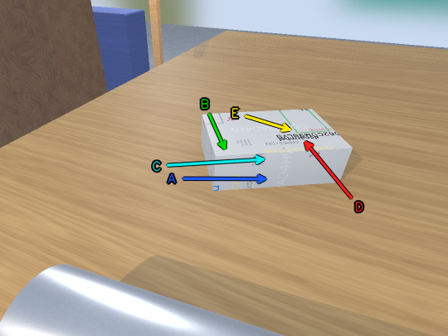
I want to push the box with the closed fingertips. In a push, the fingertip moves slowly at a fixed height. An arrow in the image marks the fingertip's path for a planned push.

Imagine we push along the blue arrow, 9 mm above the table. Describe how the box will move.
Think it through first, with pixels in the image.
The push goes from (183, 178) to (264, 178).
In the image, it goes mostly right.
The center of mass is at (266, 146). Projected to the push's height, it's at (266, 151).
The push's line passes below the center of mass.
Pushing right, below the center of mass, turns it counterclockwise.
Answer: It slides, and turns counterclockwise by about 25° (seen from above).
